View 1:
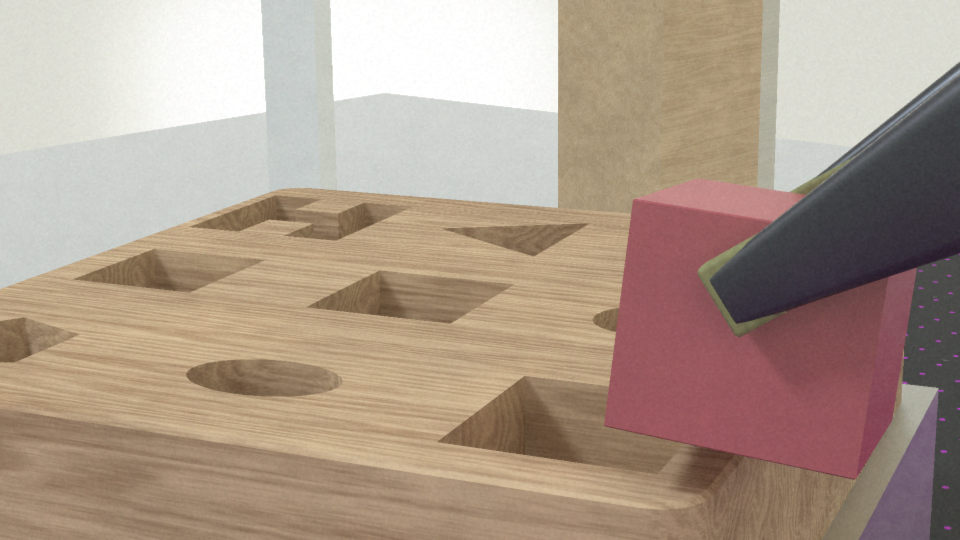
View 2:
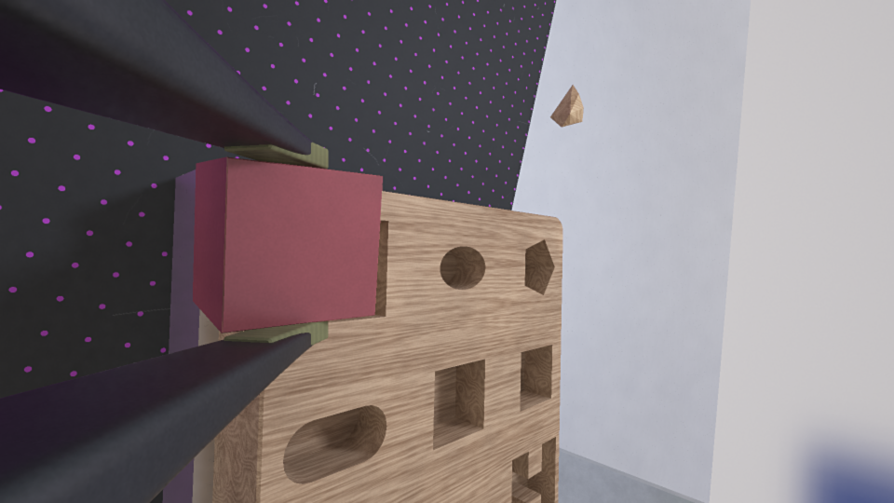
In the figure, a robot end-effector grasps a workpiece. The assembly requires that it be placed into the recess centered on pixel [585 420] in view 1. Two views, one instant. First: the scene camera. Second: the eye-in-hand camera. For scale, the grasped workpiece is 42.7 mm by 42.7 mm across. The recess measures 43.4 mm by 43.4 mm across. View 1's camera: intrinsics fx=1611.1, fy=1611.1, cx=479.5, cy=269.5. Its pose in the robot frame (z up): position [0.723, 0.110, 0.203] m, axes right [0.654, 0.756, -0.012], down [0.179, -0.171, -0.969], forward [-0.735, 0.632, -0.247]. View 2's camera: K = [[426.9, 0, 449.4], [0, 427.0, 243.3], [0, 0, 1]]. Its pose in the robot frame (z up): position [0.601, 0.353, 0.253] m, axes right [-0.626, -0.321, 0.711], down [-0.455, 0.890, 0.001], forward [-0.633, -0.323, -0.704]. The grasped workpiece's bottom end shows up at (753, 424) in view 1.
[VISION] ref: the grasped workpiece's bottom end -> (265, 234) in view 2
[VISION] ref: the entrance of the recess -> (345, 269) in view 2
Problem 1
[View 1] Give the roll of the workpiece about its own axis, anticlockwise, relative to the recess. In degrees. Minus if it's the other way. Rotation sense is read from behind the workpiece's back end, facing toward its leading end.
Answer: 2

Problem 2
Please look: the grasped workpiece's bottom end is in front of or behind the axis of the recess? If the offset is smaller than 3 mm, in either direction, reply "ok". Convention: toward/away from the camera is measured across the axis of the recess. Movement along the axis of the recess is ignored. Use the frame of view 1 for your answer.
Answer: In front

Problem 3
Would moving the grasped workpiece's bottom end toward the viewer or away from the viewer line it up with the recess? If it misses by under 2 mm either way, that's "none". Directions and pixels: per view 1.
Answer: Away

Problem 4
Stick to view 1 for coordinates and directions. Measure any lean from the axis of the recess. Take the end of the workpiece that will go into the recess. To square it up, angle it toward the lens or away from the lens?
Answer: Away from the lens

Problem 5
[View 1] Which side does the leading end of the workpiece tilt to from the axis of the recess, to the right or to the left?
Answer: Left

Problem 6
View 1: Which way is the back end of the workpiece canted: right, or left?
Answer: It's canted right.
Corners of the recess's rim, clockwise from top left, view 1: (436, 442), (524, 375), (724, 400), (657, 474)
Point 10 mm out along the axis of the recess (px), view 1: (585, 371)
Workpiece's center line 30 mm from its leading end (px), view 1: (778, 259)
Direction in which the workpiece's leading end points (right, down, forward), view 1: [-0.11, 0.98, 0.19]
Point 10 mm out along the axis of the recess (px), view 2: (358, 270)
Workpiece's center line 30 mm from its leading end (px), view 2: (298, 243)
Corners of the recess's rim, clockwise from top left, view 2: (297, 212), (388, 220), (385, 316), (293, 326)
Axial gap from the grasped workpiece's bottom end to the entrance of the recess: 0.83 cm
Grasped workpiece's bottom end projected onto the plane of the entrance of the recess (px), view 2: (256, 234)
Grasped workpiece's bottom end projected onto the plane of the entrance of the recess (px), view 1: (752, 468)
